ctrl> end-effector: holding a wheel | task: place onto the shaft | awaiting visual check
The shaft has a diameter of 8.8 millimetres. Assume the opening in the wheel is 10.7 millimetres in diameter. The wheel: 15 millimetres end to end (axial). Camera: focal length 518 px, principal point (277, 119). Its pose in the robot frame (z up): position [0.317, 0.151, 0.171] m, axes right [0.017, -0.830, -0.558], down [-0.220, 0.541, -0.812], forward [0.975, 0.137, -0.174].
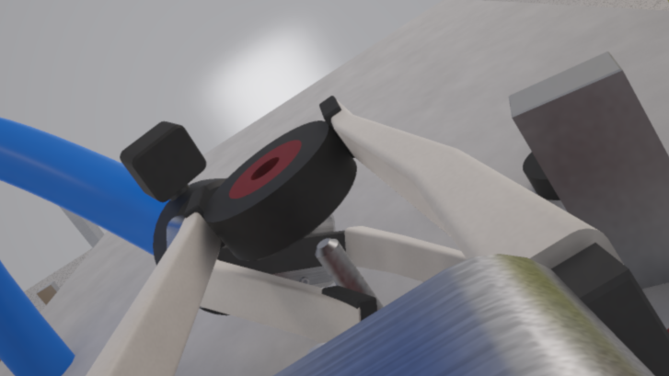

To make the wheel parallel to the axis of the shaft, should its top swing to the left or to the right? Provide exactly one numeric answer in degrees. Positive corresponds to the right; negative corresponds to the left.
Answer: +3

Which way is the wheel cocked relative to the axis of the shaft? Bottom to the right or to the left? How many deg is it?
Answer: Right, 3°

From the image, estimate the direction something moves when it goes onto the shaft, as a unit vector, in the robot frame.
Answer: [0.00, 0.00, -1.00]

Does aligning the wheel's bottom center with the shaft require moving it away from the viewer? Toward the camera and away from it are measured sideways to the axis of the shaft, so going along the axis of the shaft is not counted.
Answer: Yes

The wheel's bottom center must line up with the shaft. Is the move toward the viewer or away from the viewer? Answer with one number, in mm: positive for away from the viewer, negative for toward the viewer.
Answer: +8.6

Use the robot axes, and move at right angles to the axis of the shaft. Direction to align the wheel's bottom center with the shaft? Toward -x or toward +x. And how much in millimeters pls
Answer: +x, 8.5 mm

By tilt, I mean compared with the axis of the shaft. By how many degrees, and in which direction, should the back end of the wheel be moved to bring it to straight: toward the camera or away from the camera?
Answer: 2°, away from the camera

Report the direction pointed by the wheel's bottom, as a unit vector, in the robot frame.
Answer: [0.04, -0.04, -1.00]
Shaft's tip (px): (323, 243)
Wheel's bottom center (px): (294, 206)
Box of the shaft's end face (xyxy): [317, 238, 329, 248]
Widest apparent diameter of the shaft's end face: 15 px
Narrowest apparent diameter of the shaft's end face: 6 px
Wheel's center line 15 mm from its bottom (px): (265, 169)
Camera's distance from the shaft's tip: 17.5 cm
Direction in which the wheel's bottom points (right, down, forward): [0.59, 0.78, 0.21]
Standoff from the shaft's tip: 18.8 mm
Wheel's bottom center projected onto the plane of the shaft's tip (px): (328, 254)
